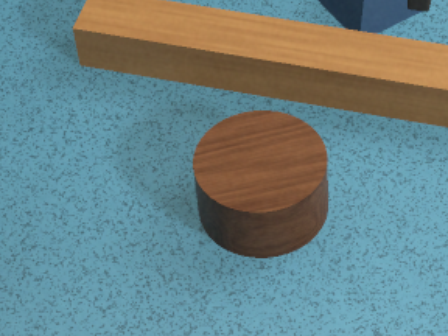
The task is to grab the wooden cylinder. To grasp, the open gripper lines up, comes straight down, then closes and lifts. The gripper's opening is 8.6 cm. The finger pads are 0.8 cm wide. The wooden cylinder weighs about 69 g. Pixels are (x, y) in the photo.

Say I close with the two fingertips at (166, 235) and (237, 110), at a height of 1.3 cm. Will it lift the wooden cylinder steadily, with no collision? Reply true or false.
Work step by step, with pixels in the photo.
Way in: clear.
The fingers overlap it by 2.2 cm from their tips.
They only catch its edge, so the first finger pushes it aside.
Answer: false
